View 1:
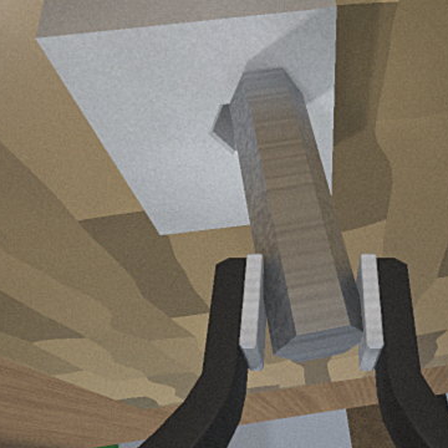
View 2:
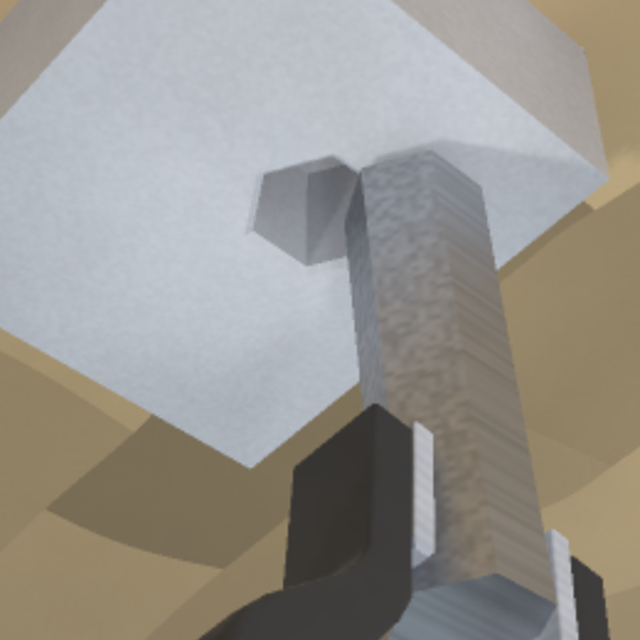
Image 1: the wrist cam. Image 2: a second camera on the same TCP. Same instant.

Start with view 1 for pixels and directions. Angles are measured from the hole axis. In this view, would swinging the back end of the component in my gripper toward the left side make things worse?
No
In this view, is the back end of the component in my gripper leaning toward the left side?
No
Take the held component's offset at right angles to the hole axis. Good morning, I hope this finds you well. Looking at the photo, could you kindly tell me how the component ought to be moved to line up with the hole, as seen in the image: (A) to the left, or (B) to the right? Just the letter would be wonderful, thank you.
A
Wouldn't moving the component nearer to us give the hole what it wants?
No
